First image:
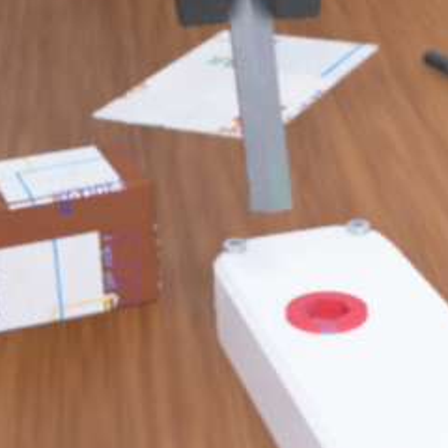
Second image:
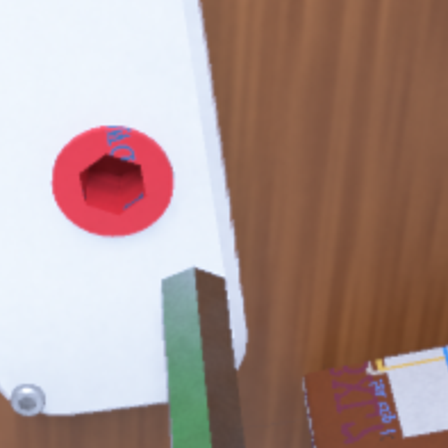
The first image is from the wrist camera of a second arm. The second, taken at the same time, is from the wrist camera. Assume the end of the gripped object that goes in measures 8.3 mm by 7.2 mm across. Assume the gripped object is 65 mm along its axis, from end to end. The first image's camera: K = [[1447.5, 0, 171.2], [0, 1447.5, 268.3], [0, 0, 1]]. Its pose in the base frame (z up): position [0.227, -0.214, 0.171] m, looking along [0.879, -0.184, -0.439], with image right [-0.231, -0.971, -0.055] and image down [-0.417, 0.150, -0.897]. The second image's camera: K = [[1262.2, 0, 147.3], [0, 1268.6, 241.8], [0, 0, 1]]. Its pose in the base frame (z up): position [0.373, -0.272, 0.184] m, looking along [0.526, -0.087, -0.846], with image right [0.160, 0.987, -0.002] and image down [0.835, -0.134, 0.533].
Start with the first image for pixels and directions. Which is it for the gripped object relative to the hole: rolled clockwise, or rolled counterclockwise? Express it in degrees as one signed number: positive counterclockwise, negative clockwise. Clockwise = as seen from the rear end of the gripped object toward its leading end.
-9
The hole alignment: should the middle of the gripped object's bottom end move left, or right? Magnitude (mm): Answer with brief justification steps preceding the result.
Leading end at (271, 209), hole at (326, 309)
Gap along the axis ≈ 19.9 mm
Pushed straight in, it lands at (273, 308)
Its miss has a component of 52.7 px left
Scale that way ≈ 5.49 px/mm
Offset = 52.7 / 5.49 = 9.6 mm
Final answer: right, 9.6 mm
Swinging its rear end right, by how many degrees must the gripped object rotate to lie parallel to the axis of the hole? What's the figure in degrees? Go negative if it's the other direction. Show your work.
Leading end at (271, 209)
30 mm back along its center line: (252, 39)
If it were straight, that would be at (266, 46)
The difference has a component of 15.6 px left
At about 5.86 px/mm, that's 15.6 / 5.86 = 2.7 mm
Its rear end leans asin(2.7 / 30) = 5° that way, so its leading end points right
Final answer: 5
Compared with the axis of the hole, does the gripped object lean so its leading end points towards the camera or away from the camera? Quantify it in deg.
towards, 15°
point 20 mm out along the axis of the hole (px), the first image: (325, 208)
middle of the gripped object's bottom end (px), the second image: (192, 287)
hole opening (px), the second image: (112, 185)
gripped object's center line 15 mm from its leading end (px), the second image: (202, 397)
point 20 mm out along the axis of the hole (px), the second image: (108, 274)
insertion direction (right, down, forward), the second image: [0.00, -0.53, 0.85]
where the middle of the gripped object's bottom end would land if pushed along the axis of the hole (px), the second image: (187, 197)
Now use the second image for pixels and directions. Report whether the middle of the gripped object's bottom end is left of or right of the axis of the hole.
right
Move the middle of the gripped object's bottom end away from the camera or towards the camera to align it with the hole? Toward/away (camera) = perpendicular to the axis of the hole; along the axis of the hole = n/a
towards
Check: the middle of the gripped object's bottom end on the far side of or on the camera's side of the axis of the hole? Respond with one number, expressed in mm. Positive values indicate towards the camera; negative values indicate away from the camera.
-1.9
